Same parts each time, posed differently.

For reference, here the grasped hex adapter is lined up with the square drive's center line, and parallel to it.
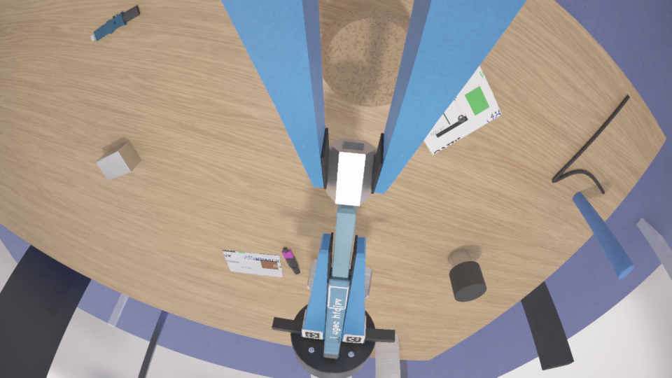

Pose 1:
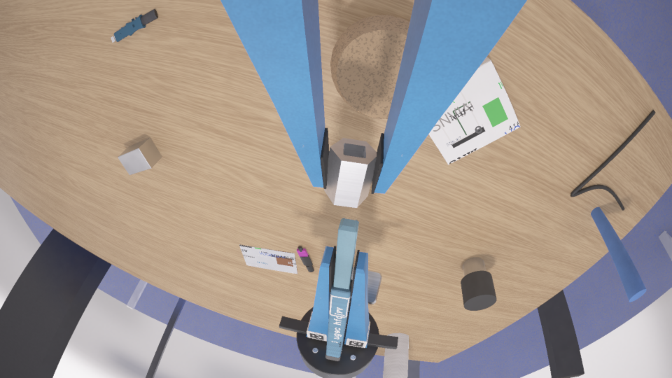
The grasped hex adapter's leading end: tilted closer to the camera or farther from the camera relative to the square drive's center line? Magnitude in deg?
farther, 10°
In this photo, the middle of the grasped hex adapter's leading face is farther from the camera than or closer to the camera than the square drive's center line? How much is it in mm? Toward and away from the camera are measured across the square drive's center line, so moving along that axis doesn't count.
farther, 4 mm
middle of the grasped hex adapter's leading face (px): (345, 193)
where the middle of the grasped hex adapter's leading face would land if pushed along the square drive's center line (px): (343, 217)
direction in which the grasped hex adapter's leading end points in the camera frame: [-0.13, 0.75, 0.65]

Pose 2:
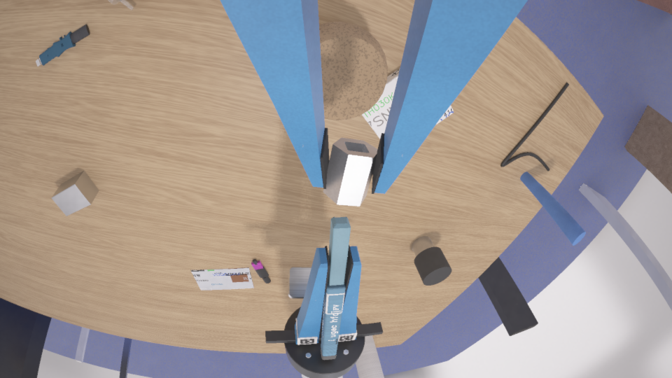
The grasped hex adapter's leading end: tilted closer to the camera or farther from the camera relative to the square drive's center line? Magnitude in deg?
farther, 2°
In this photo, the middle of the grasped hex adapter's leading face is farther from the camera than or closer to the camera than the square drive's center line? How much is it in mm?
closer, 5 mm
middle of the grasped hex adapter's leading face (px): (345, 194)
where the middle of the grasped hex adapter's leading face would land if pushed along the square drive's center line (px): (342, 225)
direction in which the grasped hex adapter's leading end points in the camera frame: [-0.19, 0.84, 0.52]

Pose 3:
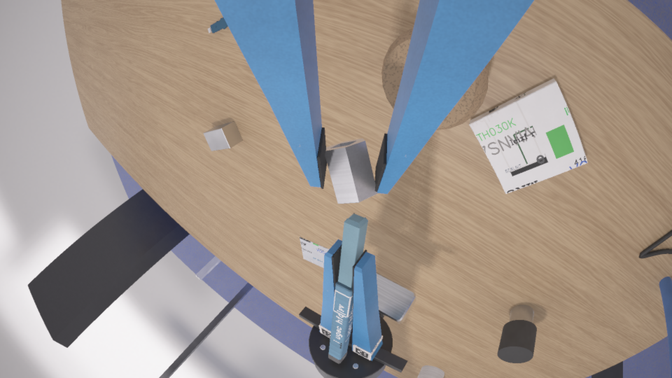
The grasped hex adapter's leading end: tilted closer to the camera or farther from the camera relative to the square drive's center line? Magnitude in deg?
closer, 10°
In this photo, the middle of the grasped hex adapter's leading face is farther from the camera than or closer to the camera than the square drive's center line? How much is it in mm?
closer, 2 mm
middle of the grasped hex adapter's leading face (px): (356, 195)
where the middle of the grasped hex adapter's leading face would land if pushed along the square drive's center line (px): (353, 220)
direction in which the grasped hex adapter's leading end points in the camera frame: [0.25, 0.93, 0.28]

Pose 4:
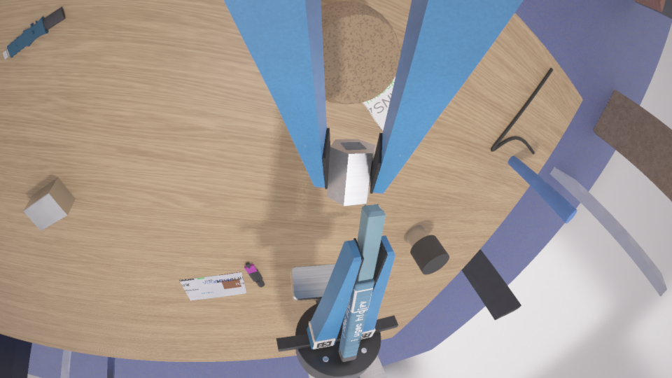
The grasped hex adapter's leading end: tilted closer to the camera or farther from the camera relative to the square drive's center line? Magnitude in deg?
0°
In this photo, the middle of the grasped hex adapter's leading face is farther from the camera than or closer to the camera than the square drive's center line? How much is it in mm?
farther, 1 mm
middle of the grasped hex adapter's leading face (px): (348, 195)
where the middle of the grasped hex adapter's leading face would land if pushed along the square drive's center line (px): (347, 203)
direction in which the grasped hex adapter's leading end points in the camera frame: [-0.06, 0.87, 0.48]

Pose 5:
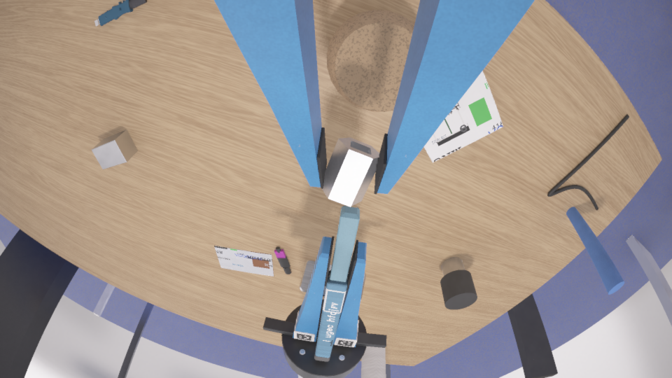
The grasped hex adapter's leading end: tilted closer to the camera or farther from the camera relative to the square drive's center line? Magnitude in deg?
closer, 2°
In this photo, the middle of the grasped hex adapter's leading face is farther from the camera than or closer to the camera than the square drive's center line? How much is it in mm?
farther, 1 mm
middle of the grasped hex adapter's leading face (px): (340, 193)
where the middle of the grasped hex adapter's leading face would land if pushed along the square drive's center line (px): (338, 206)
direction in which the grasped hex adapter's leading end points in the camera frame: [-0.35, 0.83, 0.44]

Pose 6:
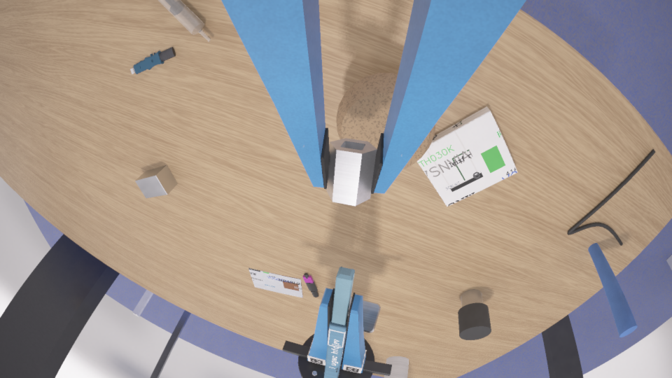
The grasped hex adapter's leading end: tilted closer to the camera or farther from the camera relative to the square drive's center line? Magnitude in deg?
0°
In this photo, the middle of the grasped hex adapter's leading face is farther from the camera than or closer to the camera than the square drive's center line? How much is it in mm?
0 mm
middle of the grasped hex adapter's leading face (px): (348, 195)
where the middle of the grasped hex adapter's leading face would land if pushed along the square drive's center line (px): (339, 270)
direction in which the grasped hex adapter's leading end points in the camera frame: [-0.08, 0.88, 0.46]

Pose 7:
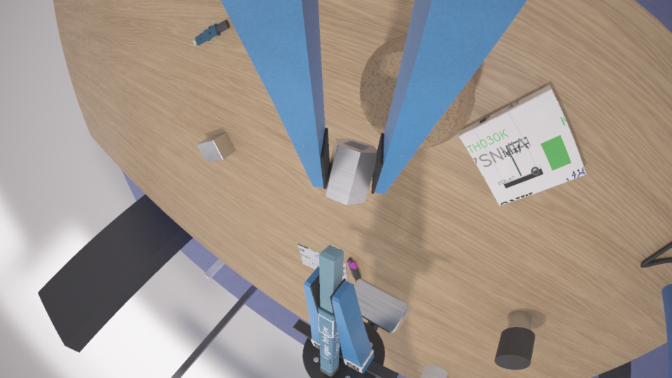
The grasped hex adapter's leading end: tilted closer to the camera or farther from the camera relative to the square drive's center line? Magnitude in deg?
closer, 6°
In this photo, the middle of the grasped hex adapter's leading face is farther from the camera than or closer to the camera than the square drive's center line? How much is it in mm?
farther, 11 mm
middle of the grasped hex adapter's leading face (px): (344, 194)
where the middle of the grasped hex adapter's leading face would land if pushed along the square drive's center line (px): (342, 237)
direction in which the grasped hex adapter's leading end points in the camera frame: [-0.21, 0.89, 0.41]
